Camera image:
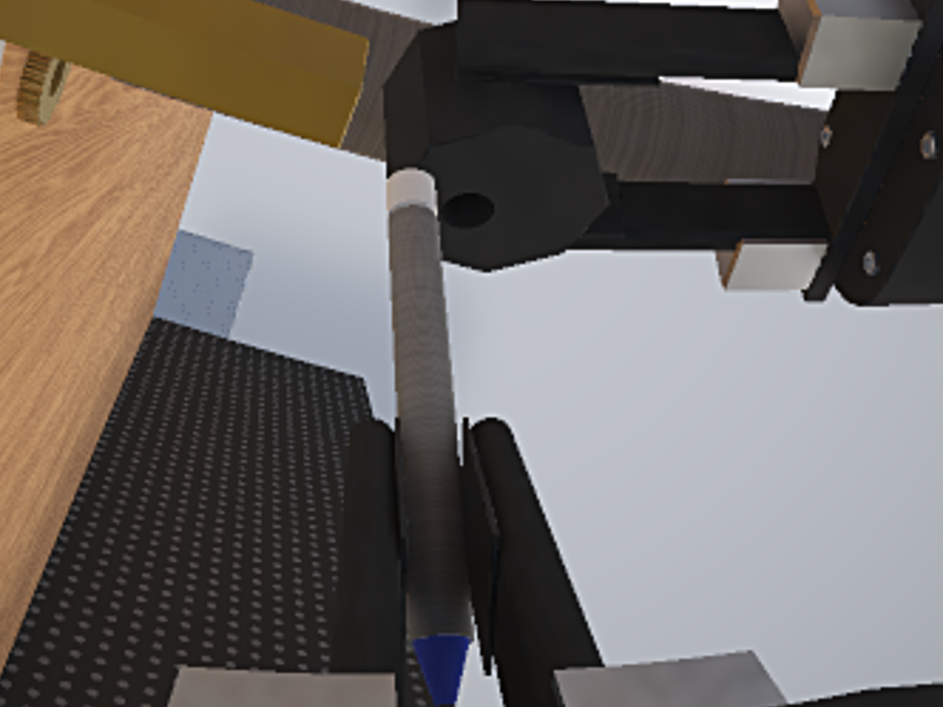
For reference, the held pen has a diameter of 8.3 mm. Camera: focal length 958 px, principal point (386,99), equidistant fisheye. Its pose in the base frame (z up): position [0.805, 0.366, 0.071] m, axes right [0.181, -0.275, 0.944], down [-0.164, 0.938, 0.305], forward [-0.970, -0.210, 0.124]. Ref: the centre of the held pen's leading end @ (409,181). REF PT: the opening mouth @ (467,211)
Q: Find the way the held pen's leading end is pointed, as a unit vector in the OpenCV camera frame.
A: [-0.03, -0.67, 0.74]

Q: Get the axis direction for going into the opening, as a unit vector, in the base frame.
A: [-0.62, -0.78, -0.14]

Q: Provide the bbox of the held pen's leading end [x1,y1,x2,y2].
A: [391, 168, 428, 193]

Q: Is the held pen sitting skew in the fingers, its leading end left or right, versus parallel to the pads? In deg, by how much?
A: 2° left

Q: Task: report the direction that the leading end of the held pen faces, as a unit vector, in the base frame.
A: [-0.62, -0.78, -0.14]

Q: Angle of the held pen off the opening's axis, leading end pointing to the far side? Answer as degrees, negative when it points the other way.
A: 0

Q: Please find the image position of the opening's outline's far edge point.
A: (468,228)

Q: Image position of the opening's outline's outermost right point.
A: (494,208)

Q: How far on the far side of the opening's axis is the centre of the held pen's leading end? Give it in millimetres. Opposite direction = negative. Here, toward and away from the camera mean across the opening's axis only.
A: -13.3

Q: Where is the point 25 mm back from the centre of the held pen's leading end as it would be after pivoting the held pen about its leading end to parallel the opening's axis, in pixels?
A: (418,300)

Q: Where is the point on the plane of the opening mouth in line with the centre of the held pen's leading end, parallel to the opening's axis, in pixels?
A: (408,166)

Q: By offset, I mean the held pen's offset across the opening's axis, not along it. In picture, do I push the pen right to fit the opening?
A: Yes

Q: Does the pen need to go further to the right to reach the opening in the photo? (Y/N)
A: Y

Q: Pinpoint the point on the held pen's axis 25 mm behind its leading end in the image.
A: (418,300)

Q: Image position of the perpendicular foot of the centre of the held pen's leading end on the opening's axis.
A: (469,225)

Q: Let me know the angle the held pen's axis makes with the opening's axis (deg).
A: 0
